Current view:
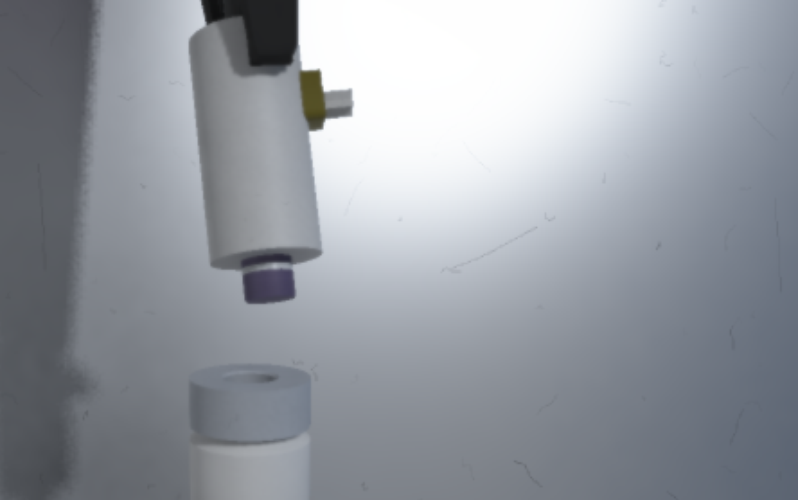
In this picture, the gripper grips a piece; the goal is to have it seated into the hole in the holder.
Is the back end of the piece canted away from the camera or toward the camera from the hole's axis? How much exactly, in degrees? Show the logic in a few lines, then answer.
If it were straight, the piece would be seen about 82° from end-on
It's seen about 98° from end-on
Its back end leans 98 - 82 = 16° away from the camera, so its tip points toward the camera
Answer: 16° away

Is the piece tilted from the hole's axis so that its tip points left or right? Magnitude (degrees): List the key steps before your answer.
Tip at (270, 300)
30 mm back along its center line: (245, 62)
If it were straight, that would be at (271, 42)
The difference has a component of 26.0 px left
At about 8.32 px/mm, that's 26.0 / 8.32 = 3.1 mm
Its back end leans asin(3.1 / 30) = 6° that way, so its tip points right
Answer: 6° right

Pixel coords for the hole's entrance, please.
(249, 376)

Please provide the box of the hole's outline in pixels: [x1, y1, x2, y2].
[223, 370, 276, 382]

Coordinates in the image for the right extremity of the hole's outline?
(276, 376)

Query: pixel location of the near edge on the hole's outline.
(249, 382)

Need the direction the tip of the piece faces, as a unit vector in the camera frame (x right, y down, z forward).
[0.10, 0.99, -0.09]

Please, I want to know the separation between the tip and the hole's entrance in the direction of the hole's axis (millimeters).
9.7

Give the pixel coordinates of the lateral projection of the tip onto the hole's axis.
(249, 299)

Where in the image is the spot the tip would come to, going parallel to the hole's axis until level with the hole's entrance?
(270, 377)
